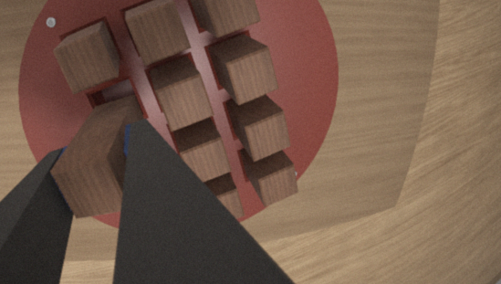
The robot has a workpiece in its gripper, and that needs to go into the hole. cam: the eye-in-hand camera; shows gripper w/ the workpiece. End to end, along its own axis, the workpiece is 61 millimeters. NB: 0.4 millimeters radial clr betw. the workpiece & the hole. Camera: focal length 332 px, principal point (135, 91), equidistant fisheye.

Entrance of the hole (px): (117, 105)
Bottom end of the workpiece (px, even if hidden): (122, 119)
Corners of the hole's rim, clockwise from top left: (90, 95), (128, 80), (144, 116), (107, 130)
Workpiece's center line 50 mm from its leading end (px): (97, 175)
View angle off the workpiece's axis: 26°
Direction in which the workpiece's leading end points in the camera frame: [0.15, -0.32, 0.93]
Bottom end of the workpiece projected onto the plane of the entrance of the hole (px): (122, 109)
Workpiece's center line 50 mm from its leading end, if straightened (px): (122, 176)
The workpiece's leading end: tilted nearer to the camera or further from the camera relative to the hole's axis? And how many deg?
Nearer, 1°
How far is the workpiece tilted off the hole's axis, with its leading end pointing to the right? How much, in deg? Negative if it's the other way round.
10
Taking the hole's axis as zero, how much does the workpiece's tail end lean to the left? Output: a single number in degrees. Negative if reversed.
10
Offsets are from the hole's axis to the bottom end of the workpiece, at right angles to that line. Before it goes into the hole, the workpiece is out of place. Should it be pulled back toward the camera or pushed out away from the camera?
Pulled back
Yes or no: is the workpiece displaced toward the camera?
No
